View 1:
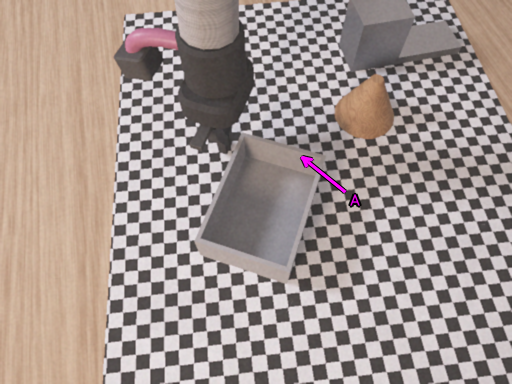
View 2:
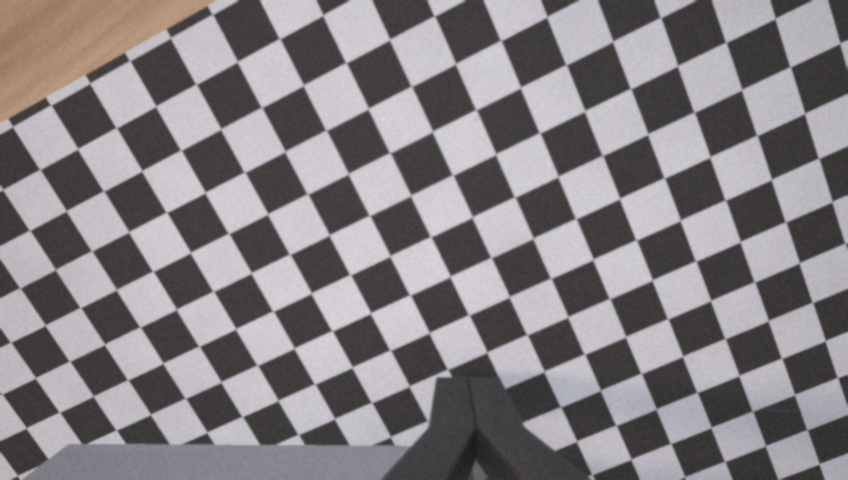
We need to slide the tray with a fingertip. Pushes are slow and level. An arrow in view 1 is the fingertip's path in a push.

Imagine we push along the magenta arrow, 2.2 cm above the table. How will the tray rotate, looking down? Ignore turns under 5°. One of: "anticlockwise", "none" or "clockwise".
anticlockwise
